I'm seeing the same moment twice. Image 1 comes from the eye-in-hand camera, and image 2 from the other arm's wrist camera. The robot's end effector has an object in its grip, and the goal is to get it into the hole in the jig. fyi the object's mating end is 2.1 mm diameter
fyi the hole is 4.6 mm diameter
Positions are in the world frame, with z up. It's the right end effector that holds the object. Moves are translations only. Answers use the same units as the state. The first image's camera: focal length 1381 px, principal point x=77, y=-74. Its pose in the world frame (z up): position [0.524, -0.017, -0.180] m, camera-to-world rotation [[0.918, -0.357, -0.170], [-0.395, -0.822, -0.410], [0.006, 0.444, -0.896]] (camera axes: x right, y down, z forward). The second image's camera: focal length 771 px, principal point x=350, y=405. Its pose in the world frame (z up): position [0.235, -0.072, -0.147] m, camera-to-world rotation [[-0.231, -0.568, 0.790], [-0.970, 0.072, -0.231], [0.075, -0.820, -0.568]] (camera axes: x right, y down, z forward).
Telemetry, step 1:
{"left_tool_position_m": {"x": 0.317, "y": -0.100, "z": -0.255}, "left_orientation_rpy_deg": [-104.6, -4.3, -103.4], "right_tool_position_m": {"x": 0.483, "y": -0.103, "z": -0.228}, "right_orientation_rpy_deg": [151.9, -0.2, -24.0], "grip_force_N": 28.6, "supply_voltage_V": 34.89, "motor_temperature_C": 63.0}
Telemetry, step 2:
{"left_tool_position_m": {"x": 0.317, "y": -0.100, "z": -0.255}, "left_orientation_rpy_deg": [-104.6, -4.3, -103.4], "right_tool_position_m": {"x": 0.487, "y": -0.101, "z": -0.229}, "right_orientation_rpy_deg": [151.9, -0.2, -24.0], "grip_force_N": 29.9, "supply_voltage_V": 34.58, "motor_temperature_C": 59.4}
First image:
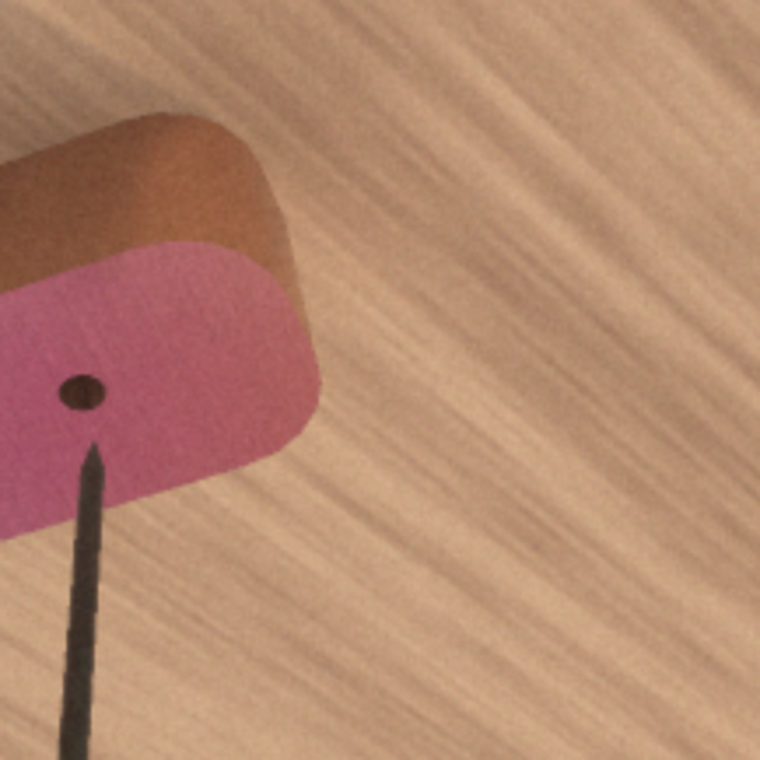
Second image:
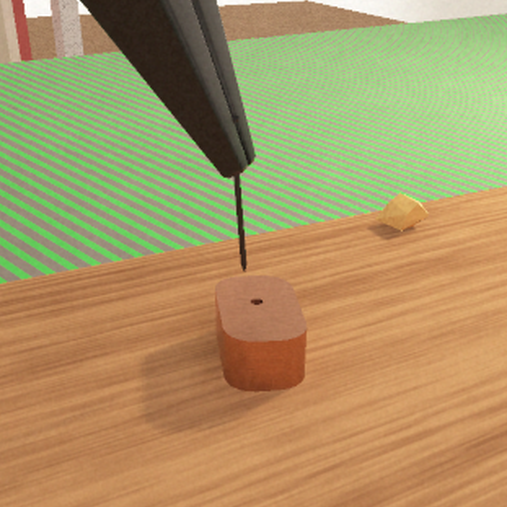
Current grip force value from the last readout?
29.9 N

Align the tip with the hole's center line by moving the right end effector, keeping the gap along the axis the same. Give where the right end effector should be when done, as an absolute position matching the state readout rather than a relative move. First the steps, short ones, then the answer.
Now at {"x": 0.487, "y": -0.101, "z": -0.229}
Move by {"x": -0.003, "y": -0.004, "z": 0.000}
x: 0.487 - 0.003 = 0.484
y: -0.101 - 0.004 = -0.105
z: -0.229 + 0.000 = -0.229
Final answer: {"x": 0.484, "y": -0.105, "z": -0.229}

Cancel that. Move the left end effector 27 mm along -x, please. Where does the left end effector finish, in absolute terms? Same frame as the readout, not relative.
{"x": 0.290, "y": -0.100, "z": -0.255}
